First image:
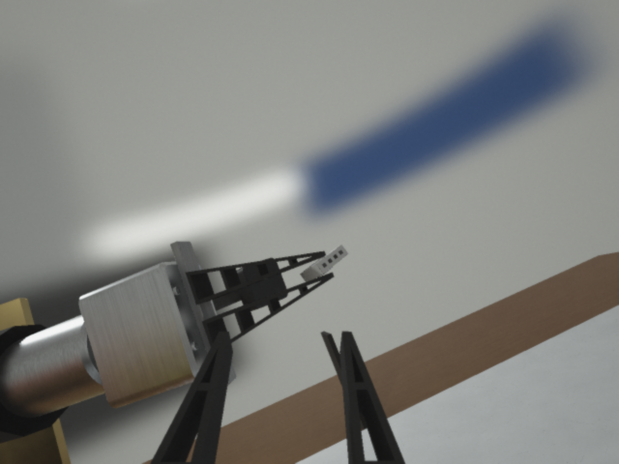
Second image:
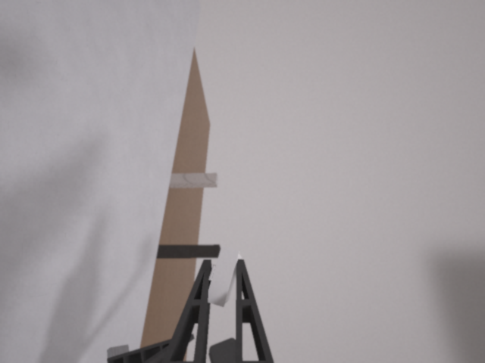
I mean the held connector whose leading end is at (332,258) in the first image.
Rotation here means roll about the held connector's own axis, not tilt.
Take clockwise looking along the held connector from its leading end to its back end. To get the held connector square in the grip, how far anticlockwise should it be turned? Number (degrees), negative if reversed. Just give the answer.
-16

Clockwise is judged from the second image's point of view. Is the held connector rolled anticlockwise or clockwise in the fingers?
clockwise

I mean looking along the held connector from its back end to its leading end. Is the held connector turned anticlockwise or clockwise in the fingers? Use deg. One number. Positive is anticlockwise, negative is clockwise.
-16

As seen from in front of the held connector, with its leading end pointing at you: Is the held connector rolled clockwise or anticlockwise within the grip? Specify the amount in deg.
anticlockwise, 16°
